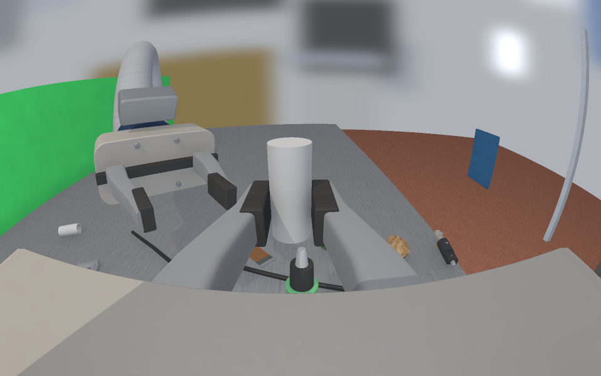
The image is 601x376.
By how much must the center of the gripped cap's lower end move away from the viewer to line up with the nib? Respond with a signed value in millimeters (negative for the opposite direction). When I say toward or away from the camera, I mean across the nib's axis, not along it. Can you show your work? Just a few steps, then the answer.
Lower end at (291, 232), nib at (301, 249)
Gap along the axis ≈ 6.6 mm
Pushed straight on, it lands at (292, 244)
Its miss has a component of 4.6 px away from the viewer
Scale that way ≈ 1.37 px/mm
Offset = 4.6 / 1.37 = 3.4 mm
Answer: -3.4

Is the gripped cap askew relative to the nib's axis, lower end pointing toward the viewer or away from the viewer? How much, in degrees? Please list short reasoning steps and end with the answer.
If it were straight, the gripped cap would be seen about 56° from end-on
It's seen about 56° from end-on
Its rear end leans 56 - 56 = 0°
Answer: 0 deg
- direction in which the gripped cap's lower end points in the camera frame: [0.02, 0.91, 0.41]
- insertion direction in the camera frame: [0.02, 0.91, 0.41]
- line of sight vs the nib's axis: 52 deg
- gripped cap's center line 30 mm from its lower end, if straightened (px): (289, 166)
